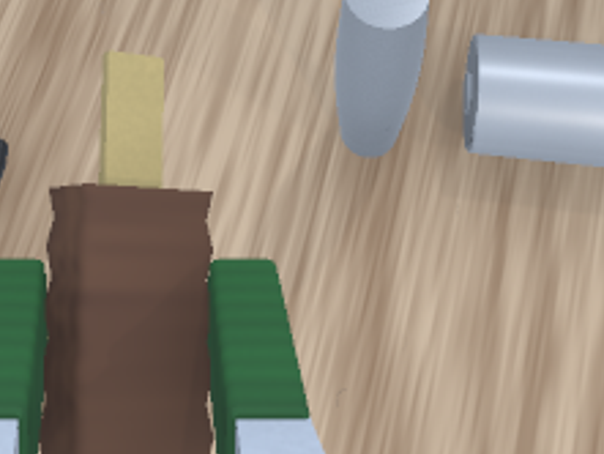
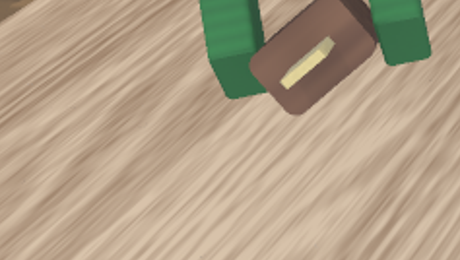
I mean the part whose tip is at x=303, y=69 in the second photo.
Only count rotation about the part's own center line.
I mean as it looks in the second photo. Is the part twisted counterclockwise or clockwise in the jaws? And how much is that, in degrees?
Counterclockwise, 28 degrees
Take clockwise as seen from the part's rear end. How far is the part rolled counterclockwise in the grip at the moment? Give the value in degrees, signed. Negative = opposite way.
-28
